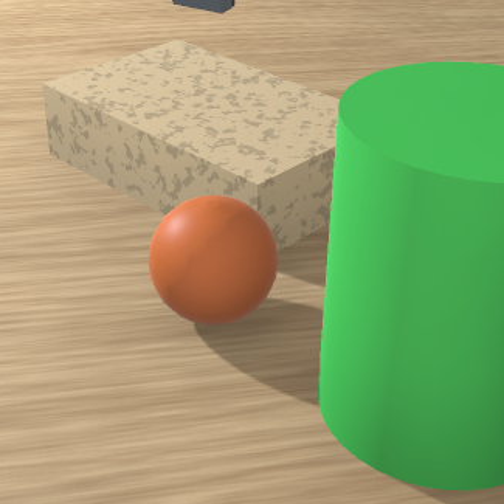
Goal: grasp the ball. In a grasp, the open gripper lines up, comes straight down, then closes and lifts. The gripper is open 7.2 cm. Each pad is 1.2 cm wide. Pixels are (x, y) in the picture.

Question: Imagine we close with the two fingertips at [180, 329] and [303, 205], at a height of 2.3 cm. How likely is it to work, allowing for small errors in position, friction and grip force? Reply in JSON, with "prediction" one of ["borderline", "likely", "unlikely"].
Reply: {"prediction": "borderline"}
